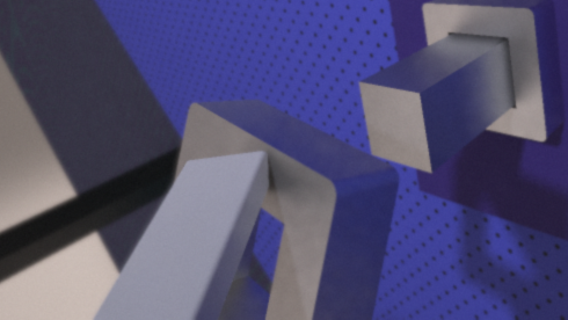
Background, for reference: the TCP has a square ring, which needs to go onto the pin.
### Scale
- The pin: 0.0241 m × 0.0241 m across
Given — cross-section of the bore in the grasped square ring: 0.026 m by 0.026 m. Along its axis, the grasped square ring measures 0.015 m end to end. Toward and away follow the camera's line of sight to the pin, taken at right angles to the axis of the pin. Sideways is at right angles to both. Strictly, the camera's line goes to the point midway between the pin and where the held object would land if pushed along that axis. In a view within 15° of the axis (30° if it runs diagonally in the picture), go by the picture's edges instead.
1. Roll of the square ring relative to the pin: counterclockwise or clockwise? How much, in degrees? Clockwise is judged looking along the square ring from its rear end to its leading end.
clockwise, 8°

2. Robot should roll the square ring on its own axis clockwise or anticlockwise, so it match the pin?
anticlockwise

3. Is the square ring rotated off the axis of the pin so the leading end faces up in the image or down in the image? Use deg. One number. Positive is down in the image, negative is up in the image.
17

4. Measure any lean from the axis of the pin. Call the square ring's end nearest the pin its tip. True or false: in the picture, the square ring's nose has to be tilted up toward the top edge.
True

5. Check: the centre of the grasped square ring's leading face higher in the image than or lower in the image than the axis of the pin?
lower

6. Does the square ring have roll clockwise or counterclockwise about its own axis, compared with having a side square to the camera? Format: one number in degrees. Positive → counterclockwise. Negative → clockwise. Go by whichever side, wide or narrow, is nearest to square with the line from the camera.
-35

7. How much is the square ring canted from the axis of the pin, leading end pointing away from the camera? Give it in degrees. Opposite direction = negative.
13

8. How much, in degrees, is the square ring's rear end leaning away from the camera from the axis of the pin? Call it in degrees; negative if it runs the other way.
-13

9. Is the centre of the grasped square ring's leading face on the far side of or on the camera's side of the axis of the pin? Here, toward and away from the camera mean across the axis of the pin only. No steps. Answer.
camera's side

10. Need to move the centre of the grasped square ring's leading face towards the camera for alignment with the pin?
no

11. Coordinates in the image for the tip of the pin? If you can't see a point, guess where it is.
(394, 126)

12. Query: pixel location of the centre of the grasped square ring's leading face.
(295, 242)

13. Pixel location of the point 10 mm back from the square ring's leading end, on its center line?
(251, 257)

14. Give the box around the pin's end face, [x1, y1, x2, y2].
[358, 81, 431, 173]

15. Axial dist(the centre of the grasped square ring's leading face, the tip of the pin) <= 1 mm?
no

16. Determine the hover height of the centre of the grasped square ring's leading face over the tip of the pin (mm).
46.3 mm

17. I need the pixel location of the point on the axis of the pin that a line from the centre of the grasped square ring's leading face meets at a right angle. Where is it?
(251, 219)

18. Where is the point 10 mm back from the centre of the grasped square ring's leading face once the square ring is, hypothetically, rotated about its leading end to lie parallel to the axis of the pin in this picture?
(251, 275)

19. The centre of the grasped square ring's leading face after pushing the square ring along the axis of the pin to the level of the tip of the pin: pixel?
(437, 137)
